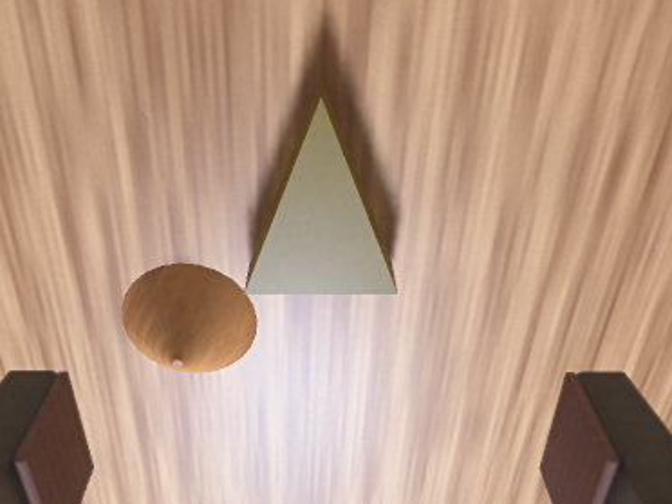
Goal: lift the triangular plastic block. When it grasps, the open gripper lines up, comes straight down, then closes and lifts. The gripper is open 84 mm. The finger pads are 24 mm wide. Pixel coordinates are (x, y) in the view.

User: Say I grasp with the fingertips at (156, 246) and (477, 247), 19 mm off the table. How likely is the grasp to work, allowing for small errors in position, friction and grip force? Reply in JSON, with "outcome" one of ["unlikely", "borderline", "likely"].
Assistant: {"outcome": "unlikely"}
